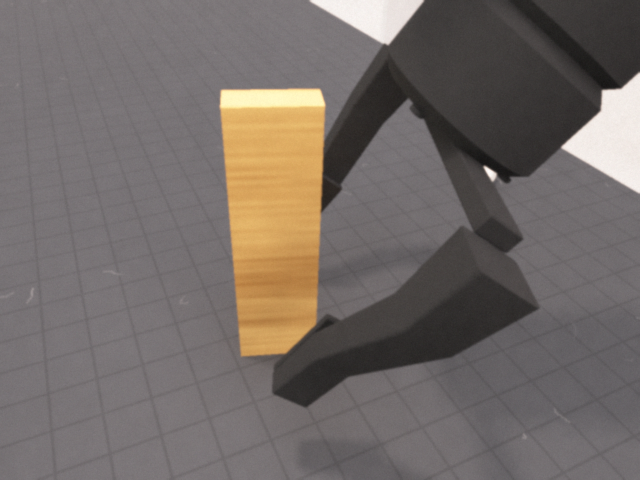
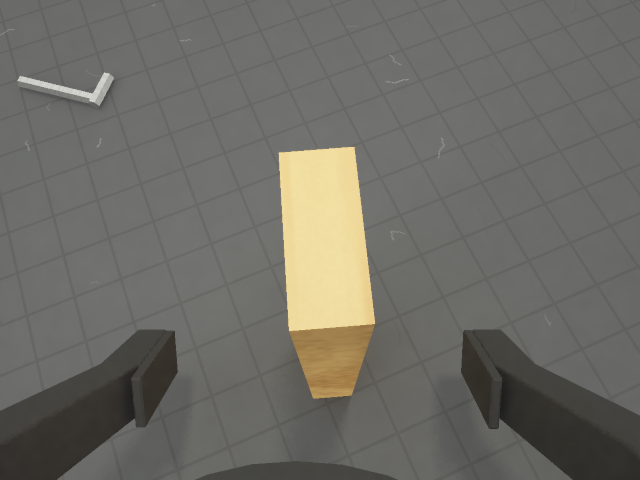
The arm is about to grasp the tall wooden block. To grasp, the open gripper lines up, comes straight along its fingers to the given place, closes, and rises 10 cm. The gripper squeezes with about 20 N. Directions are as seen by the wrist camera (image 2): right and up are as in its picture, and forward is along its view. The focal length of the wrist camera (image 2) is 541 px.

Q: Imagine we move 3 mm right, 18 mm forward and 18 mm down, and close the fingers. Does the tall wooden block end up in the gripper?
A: Yes.

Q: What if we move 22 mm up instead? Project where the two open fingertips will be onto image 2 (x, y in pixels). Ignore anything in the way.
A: (176, 273) and (461, 272)
